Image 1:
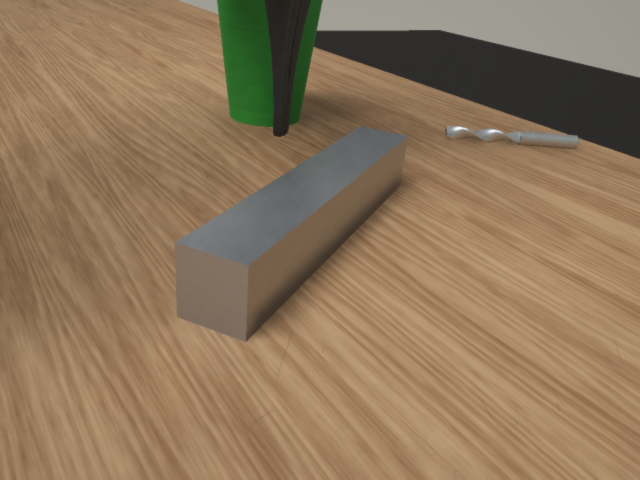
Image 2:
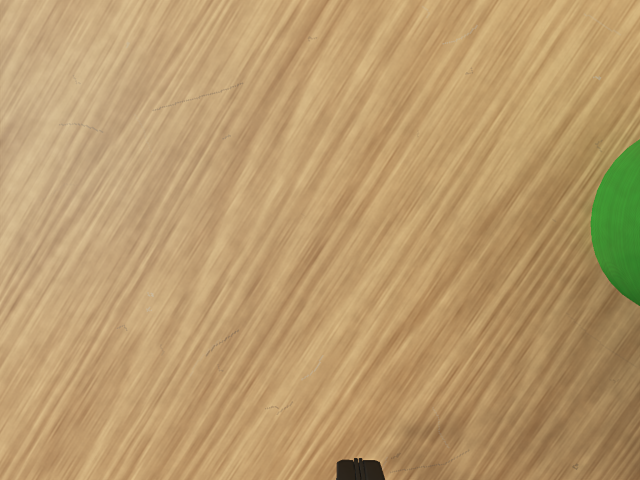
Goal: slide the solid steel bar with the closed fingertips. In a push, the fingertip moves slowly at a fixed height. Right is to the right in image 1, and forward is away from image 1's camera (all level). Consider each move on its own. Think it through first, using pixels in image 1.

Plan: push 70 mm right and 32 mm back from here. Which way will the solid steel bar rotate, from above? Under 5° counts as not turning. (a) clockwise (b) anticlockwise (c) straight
Center of mass: (318, 206)
Path: (280, 134) to (401, 161)
Looking along the push, its line passes 73 mm left of the center of mass.
Pushing on the left turns it clockwise.
Answer: a

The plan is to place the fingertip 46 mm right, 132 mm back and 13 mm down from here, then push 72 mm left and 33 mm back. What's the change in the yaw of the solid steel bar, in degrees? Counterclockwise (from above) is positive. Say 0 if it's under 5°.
Center of mass: (318, 206)
Path: (370, 267) to (181, 297)
Looking along the push, its line passes 47 mm left of the center of mass.
Pushing on the left turns it clockwise.
Answer: -15

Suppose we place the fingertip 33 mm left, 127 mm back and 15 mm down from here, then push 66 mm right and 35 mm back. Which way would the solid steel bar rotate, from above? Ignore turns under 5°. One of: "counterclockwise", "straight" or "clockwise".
Center of mass: (318, 206)
Path: (183, 253) to (342, 310)
Looking along the push, its line passes 59 mm right of the center of mass.
Pushing on the right turns it counterclockwise.
Answer: counterclockwise
